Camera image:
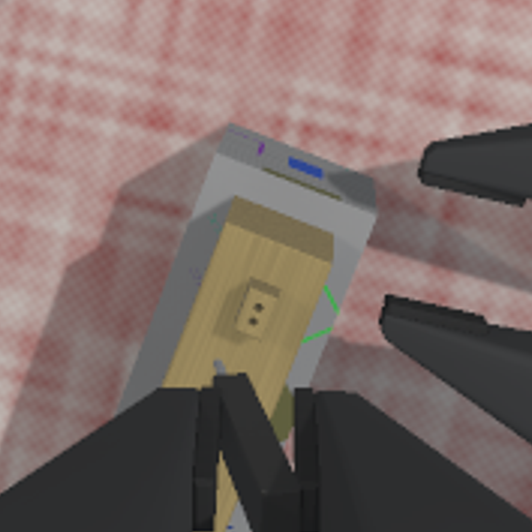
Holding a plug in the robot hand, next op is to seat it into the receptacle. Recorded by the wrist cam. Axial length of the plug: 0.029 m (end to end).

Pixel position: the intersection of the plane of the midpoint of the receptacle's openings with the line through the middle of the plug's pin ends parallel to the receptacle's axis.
[260, 207]

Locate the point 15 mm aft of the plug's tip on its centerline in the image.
[247, 442]

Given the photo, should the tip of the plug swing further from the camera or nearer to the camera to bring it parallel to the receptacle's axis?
further

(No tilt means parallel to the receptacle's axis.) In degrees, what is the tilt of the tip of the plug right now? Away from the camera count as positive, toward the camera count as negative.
-2°

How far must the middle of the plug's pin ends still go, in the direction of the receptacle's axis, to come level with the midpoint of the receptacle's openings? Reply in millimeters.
76.2 mm

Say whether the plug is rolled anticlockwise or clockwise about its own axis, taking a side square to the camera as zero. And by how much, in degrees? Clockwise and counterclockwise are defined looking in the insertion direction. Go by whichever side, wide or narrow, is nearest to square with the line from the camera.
Unclear from this view: probably between 41 degrees clockwise and 8 degrees clockwise. A closer look or another angle would help.

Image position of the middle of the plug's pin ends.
[217, 374]

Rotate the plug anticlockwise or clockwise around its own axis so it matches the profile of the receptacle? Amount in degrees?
Unclear from this view: probably between 41 degrees clockwise and 8 degrees clockwise. A closer look or another angle would help.

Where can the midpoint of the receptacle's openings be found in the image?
[255, 315]

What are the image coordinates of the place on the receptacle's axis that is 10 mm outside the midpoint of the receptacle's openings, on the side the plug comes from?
[251, 335]

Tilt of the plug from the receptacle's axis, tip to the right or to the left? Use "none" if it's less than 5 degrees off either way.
left

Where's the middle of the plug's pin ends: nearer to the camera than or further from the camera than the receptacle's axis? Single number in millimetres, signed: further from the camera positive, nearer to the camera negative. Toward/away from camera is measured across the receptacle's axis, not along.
-17.5

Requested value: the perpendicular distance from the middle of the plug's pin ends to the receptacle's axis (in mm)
17.8

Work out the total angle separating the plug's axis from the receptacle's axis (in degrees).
17
